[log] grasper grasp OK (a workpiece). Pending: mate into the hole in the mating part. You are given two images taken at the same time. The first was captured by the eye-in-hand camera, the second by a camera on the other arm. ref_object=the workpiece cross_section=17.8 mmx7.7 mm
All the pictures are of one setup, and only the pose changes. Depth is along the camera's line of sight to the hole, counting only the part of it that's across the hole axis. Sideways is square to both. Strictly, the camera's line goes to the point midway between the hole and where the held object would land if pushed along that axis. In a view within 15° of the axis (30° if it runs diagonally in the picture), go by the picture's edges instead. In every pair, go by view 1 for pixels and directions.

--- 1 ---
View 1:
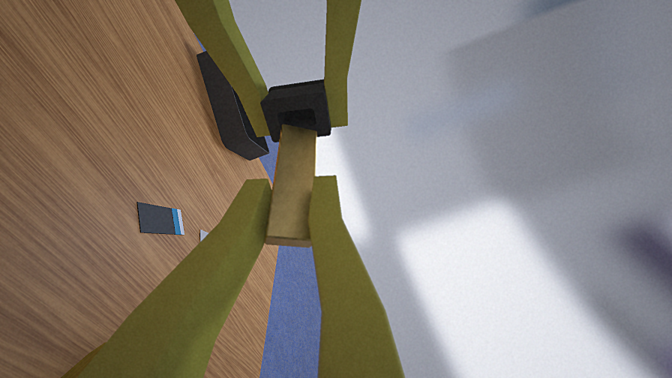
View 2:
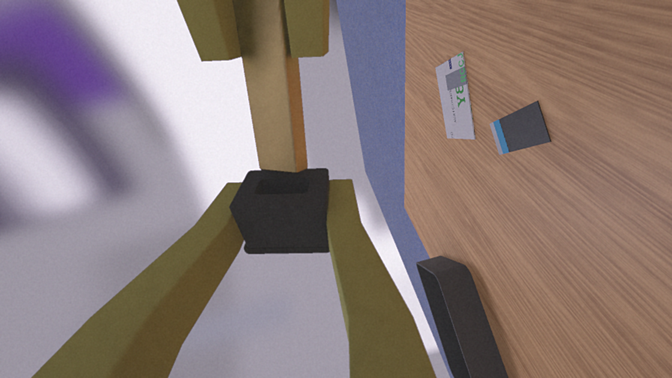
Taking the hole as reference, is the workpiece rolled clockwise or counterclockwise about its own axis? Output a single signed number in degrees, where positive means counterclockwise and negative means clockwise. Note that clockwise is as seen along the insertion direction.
-24
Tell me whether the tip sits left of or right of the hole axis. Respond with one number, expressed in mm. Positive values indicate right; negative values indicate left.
3.4
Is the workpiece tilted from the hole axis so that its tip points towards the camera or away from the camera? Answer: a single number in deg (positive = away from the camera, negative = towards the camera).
-16
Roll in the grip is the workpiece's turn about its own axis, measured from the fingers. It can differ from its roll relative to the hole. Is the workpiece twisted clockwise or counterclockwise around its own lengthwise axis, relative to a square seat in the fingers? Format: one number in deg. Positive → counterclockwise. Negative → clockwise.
-21
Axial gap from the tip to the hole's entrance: 3.3 mm

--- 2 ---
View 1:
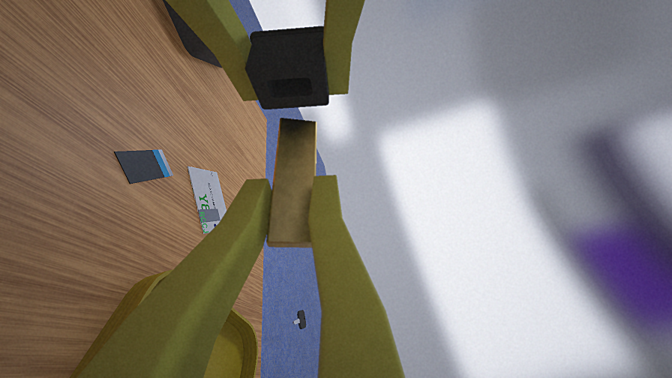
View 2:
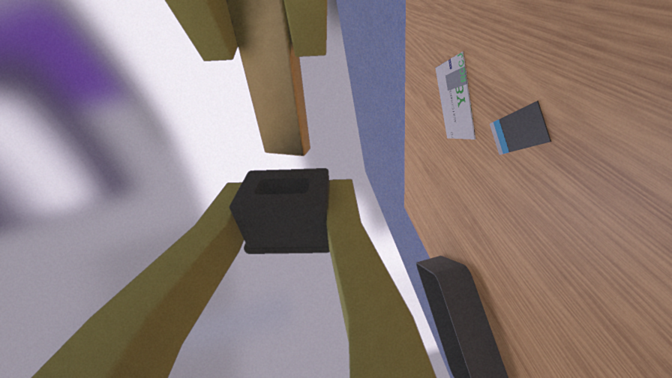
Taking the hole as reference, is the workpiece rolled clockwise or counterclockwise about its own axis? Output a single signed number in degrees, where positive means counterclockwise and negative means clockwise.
-14
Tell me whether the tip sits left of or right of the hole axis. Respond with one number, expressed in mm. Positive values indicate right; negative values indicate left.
5.4
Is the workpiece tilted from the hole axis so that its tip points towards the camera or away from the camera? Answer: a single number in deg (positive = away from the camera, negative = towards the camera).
-3
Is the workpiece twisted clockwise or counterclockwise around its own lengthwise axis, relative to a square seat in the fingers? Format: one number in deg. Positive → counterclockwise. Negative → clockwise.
-14
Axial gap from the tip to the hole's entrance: 4.5 mm
